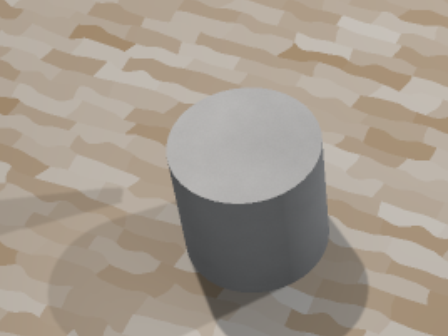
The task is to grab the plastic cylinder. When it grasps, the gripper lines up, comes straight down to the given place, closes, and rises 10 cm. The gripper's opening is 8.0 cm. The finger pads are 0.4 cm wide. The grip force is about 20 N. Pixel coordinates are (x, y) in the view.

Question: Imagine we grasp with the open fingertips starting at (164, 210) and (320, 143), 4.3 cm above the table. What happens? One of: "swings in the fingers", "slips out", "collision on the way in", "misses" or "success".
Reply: success
